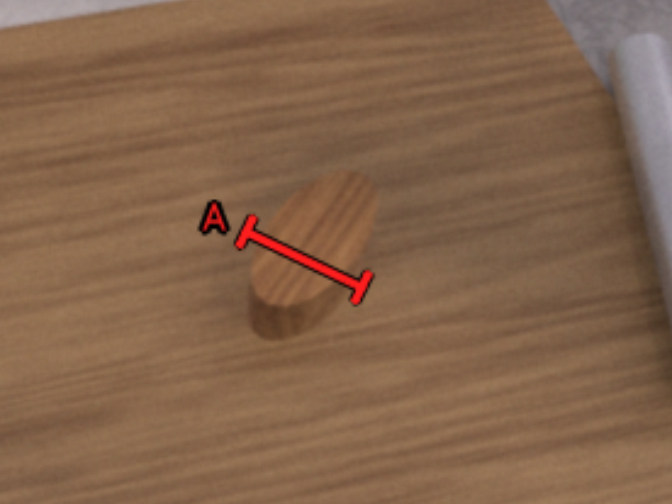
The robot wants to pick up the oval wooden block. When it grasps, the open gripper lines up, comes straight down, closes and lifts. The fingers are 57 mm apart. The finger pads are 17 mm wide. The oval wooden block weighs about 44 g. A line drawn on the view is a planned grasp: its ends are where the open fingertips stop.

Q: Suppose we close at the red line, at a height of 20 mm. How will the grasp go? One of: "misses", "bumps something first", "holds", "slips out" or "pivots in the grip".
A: holds
